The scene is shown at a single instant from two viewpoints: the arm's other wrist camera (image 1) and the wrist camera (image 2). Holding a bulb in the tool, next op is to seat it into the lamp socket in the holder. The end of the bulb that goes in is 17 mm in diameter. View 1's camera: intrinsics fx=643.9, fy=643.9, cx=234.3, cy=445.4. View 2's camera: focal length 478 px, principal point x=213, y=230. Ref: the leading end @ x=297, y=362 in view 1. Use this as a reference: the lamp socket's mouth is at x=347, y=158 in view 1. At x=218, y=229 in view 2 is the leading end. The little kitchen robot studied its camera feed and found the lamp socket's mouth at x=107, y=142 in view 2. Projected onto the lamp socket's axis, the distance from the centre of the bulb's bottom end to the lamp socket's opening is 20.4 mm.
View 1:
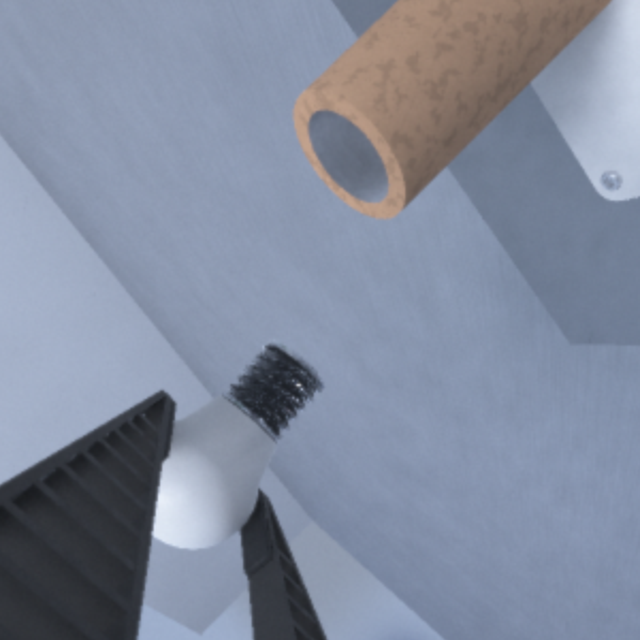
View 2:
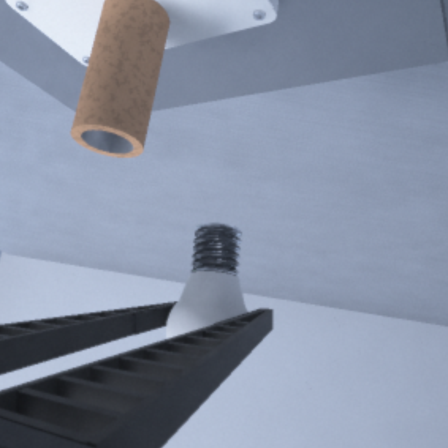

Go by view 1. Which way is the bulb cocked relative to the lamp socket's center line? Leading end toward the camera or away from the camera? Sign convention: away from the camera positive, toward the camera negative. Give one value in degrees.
-1.0
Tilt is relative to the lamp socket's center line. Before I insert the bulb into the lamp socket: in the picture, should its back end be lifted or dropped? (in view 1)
Lifted
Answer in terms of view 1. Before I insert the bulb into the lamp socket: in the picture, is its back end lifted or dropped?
Dropped
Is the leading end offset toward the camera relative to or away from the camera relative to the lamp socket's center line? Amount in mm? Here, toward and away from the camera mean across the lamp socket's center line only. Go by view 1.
away, 38.3 mm
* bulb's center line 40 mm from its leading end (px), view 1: x=179, y=499
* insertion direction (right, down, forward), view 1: [0.70, -0.71, 0.06]
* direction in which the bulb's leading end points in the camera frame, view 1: [0.65, -0.76, 0.04]
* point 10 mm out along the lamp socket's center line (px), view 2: x=101, y=169
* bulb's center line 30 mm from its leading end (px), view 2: x=211, y=315
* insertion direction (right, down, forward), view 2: [0.15, -0.95, 0.26]
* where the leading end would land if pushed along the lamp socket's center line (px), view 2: x=226, y=175
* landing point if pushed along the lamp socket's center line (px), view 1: x=361, y=299
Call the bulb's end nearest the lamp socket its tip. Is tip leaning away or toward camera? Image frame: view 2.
away
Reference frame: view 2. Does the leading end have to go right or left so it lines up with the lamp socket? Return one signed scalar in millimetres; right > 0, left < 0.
-42.7
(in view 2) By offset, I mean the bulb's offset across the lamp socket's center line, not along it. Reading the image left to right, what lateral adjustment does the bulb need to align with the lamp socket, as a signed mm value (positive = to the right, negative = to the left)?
-42.7 mm
